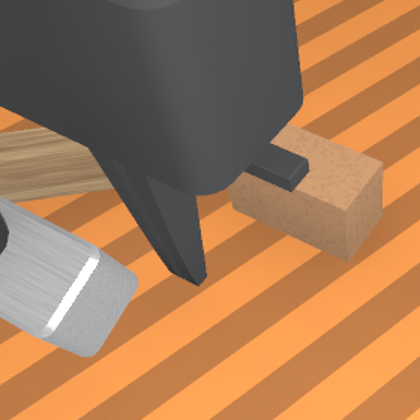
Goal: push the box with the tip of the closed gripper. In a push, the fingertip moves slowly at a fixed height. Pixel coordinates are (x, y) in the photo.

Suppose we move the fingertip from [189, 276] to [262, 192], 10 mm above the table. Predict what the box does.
It slides, and turns clockwise by about 20° (seen from above).
